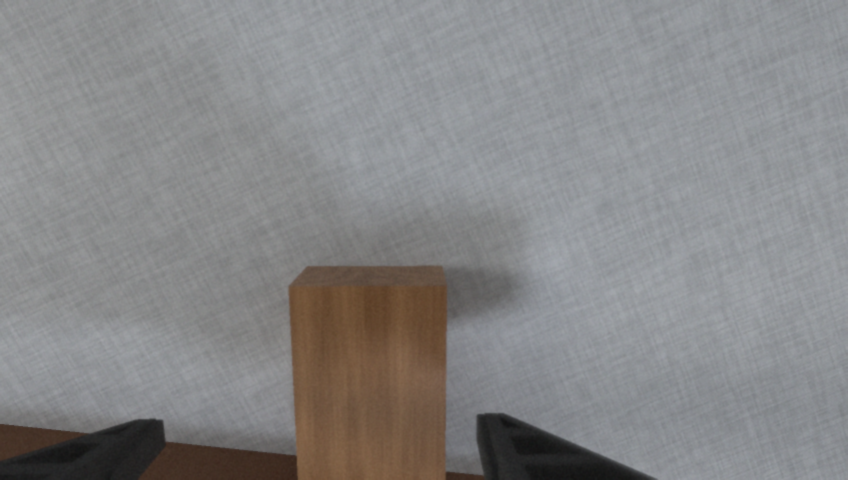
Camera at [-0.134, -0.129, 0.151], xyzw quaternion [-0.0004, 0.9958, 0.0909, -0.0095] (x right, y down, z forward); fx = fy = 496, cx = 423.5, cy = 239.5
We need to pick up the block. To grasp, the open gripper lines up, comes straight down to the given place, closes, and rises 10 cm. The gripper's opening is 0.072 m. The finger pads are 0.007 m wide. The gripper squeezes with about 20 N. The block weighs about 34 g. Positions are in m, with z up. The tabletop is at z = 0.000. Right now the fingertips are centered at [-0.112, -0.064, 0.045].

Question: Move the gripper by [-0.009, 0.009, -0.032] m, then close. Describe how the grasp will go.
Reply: It's held firmly, and lifts cleanly.

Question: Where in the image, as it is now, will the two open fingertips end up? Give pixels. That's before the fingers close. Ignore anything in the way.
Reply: [252, 397] and [493, 393]

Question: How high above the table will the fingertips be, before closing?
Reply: 0.013 m

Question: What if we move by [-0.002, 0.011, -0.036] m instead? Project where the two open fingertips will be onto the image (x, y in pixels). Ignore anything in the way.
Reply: [233, 399] and [467, 396]

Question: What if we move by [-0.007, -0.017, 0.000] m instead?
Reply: [190, 364] and [508, 360]

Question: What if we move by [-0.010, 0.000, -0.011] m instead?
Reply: [229, 405] and [511, 401]

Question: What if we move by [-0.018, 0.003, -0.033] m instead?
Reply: [280, 377] and [520, 373]

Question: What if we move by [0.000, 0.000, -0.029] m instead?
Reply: [214, 376] and [464, 372]

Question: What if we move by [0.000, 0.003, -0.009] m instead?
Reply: [185, 422] and [471, 417]

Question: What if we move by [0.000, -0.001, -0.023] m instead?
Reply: [206, 381] and [466, 377]
